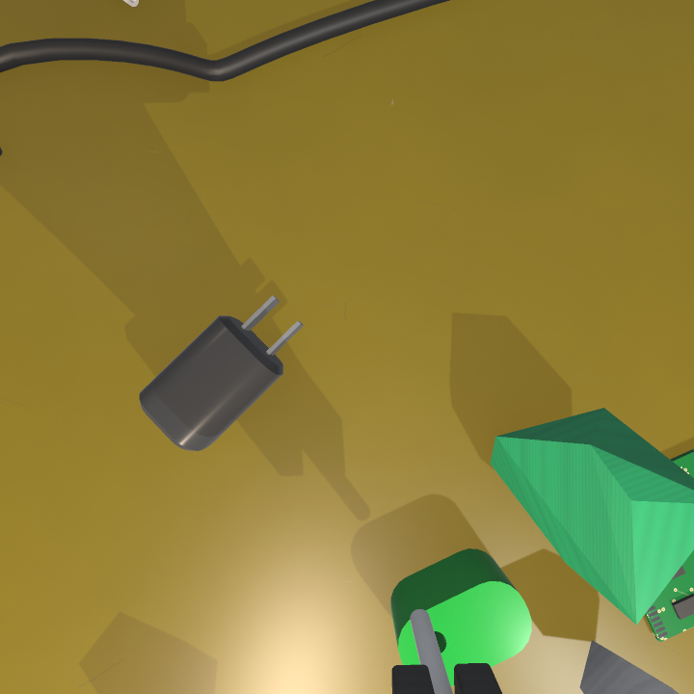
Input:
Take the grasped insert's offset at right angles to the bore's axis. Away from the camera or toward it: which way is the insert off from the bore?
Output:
toward
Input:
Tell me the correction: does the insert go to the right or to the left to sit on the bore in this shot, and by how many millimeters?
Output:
To the right, 2.5 millimeters
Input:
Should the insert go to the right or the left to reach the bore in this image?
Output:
The right
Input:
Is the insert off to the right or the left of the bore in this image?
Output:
The left
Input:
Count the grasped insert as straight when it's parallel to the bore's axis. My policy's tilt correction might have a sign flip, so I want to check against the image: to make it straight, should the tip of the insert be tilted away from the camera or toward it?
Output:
The tip should be tilted away from the camera.
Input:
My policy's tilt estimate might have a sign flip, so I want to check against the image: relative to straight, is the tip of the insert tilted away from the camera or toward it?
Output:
The tip is tilted toward the camera.
